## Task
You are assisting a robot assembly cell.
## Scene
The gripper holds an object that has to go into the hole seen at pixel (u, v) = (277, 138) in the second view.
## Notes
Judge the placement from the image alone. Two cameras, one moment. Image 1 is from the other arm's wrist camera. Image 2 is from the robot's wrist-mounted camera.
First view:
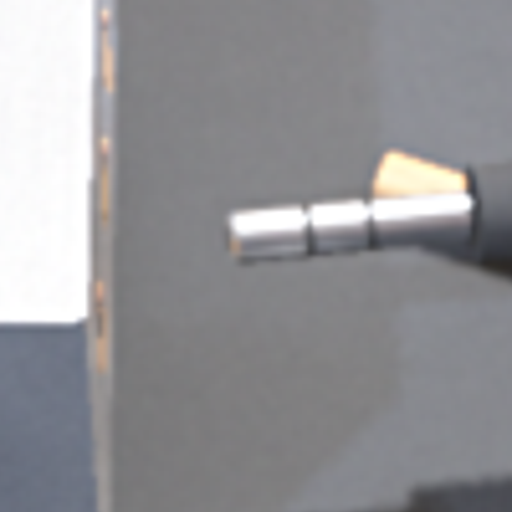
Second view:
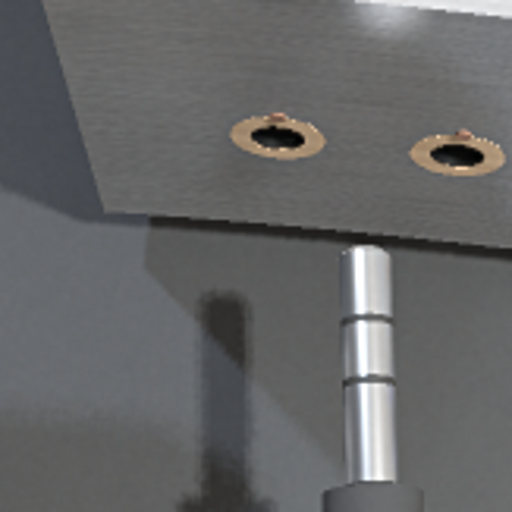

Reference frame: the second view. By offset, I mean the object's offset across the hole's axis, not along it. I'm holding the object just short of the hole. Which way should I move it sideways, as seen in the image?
Left.
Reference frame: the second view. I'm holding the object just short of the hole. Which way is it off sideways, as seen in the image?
Right.
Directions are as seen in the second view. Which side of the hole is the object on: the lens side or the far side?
the lens side
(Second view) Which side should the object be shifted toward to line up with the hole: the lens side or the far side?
the far side
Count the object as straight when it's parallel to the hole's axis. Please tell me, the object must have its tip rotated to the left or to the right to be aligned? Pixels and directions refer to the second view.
To the right.
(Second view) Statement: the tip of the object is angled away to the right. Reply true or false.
false
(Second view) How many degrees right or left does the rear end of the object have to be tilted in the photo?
6.5° left.
